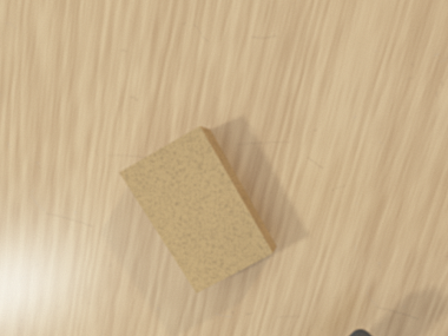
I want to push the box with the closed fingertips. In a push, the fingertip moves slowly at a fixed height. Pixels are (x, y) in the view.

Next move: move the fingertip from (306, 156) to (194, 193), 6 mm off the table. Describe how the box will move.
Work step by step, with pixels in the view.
In the view, it goes mostly left.
The center of mass is at (203, 212).
The push's line passes above the center of mass.
Pushing left, above the center of mass, turns it counterclockwise.
Answer: It slides, and turns counterclockwise by about 30° (seen from above).
